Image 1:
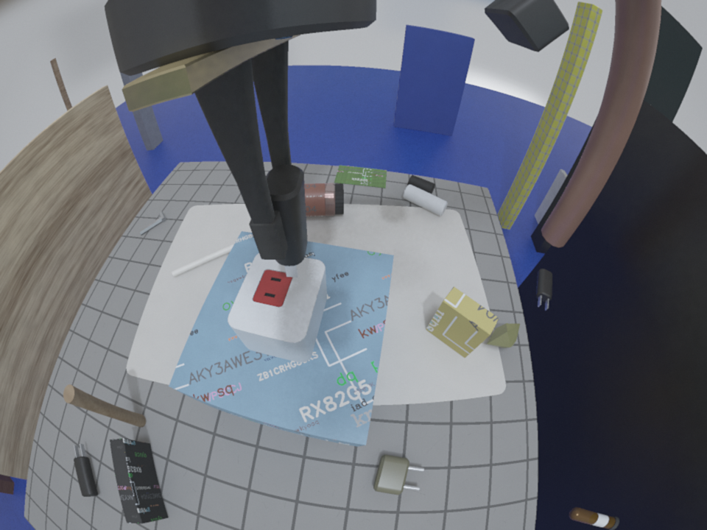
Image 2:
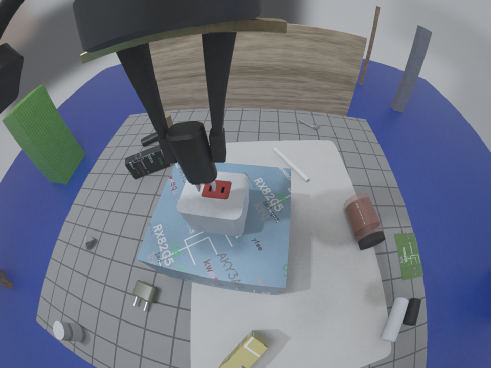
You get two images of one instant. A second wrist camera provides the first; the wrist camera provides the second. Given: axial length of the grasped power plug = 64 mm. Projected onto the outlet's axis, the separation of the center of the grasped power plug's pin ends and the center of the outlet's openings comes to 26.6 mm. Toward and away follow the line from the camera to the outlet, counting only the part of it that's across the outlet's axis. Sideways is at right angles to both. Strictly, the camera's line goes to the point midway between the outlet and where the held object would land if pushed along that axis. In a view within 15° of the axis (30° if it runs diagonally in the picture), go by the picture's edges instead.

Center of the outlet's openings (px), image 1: (272, 287)
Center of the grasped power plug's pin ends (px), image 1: (294, 267)
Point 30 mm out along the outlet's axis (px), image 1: (263, 259)
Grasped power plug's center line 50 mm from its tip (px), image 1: (285, 203)
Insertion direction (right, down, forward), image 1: [-0.04, 0.60, 0.80]
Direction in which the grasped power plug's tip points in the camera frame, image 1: [-0.08, 0.57, 0.82]
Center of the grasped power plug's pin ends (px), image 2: (207, 188)
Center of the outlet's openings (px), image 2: (216, 189)
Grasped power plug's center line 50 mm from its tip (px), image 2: (190, 145)
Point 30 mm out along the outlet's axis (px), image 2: (211, 168)
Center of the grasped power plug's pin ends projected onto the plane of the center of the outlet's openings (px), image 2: (212, 205)
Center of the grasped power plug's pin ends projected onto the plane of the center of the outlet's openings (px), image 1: (299, 291)
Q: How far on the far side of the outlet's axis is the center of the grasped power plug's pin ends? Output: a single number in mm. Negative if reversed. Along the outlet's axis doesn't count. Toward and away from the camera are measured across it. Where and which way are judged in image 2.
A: -16.8
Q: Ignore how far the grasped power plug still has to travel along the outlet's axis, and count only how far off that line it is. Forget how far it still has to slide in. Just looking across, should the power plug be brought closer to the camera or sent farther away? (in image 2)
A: farther away
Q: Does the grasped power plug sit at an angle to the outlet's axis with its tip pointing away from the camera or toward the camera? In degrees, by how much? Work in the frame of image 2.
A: Away, 2 degrees
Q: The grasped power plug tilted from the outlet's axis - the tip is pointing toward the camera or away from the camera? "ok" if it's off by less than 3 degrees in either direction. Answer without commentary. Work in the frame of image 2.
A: ok
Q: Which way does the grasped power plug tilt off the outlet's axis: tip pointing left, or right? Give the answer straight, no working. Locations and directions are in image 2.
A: Right
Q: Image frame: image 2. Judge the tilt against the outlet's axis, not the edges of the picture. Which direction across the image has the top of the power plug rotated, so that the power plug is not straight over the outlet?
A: Left
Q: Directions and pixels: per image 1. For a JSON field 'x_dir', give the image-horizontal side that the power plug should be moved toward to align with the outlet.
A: left
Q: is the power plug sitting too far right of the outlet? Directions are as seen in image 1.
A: yes
